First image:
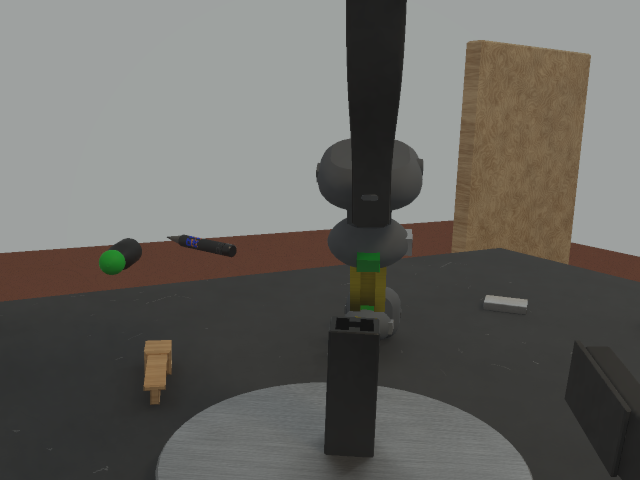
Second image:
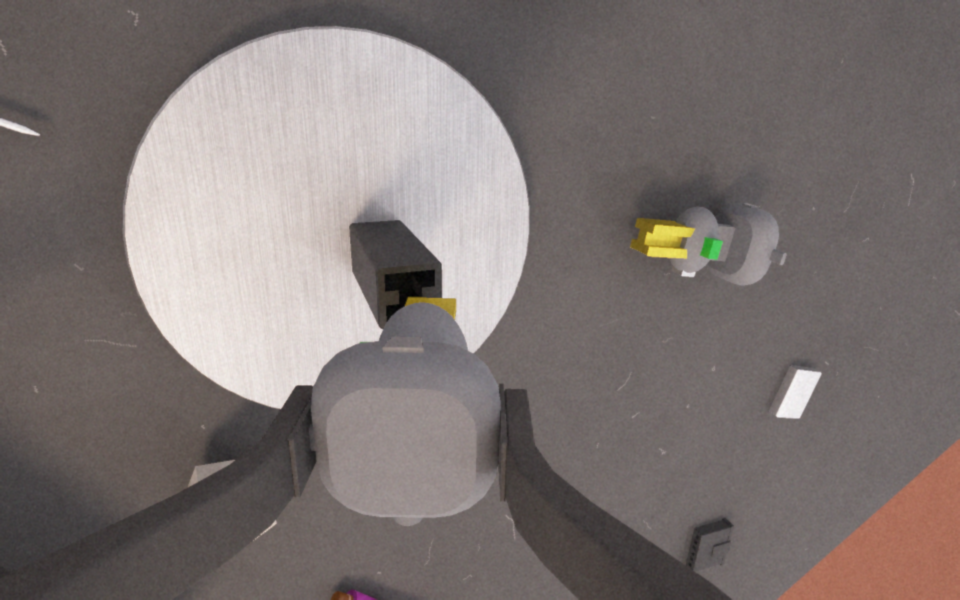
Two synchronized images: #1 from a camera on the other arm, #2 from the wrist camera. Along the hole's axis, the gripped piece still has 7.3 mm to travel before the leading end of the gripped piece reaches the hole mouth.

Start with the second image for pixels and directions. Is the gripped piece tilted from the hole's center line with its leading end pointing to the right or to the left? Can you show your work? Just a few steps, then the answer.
Leading end at (432, 319)
50 mm back along its center line: (407, 433)
If it were straight, that would be at (512, 431)
The difference has a component of 101.3 px to the left
At about 5.68 px/mm, that's 101.3 / 5.68 = 17.8 mm
Its rear end leans asin(17.8 / 50) = 21° that way, so its leading end points to the right
Answer: right
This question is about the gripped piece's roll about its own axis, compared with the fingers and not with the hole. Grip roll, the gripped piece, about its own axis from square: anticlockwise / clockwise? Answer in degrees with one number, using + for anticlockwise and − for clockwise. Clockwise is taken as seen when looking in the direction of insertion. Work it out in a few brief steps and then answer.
Across its leading end, its midline runs from (410, 318) to (455, 319)
Square in the fingers, that would run from (410, 318) to (455, 319)
So it's rolled about 0°
Answer: 0
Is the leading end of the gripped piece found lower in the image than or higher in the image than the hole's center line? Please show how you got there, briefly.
Leading end at (432, 319), hole at (410, 295)
Gap along the axis ≈ 7.3 mm
Pushed straight in, it lands at (425, 308)
Its miss has a component of 14.5 px toward the bottom of the picture
Scale that way ≈ 3.54 px/mm
Offset = 14.5 / 3.54 = 4.1 mm
Answer: lower
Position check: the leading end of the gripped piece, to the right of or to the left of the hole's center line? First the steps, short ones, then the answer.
Leading end at (432, 319), hole at (410, 295)
Gap along the axis ≈ 7.3 mm
Pushed straight in, it lands at (425, 308)
Its miss has a component of 13.9 px to the right
Scale that way ≈ 3.77 px/mm
Offset = 13.9 / 3.77 = 3.7 mm
Answer: right
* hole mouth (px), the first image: (354, 324)
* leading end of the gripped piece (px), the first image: (367, 301)
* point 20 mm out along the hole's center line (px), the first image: (357, 267)
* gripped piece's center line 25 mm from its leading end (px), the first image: (368, 240)
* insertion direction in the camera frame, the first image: [-0.03, 0.98, 0.19]
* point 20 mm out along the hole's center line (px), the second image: (432, 327)
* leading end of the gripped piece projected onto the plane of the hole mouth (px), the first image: (366, 321)
